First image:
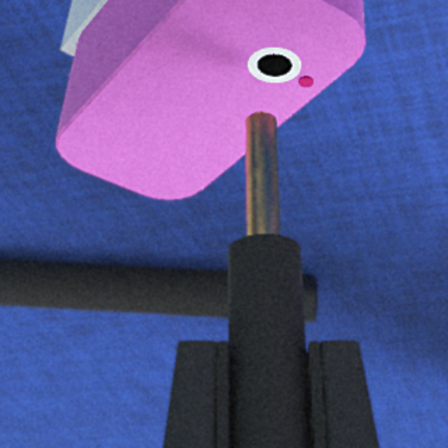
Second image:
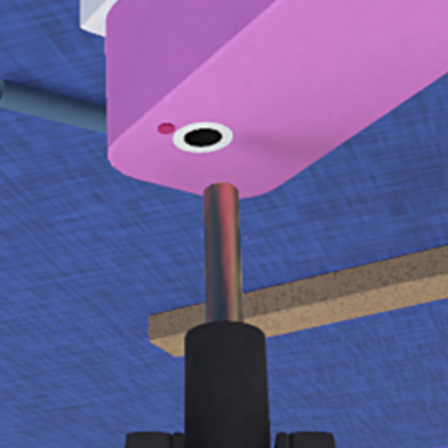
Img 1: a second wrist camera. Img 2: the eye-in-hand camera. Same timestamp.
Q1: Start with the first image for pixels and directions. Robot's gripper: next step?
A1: Tilt the gripped object's tail end 3.1° to the left and 5.1° toward the viewer, pivoting on its tip. Shift the gripped object 1.5 mm to the right and 1.5 mm toward the viewer. Then push it straight in.
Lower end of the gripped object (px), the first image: (260, 116)
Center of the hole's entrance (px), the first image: (274, 65)
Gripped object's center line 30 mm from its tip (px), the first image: (267, 355)
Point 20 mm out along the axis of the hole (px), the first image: (270, 195)
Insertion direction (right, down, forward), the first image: [0.06, -0.71, 0.70]
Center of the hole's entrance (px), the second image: (202, 137)
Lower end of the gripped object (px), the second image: (220, 188)
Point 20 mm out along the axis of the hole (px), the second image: (215, 299)
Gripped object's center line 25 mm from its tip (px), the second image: (226, 405)
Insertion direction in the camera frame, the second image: [-0.06, -0.82, 0.56]
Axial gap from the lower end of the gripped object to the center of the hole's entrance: 7.5 mm
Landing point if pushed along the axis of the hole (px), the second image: (216, 130)
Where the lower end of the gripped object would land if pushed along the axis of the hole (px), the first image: (262, 71)
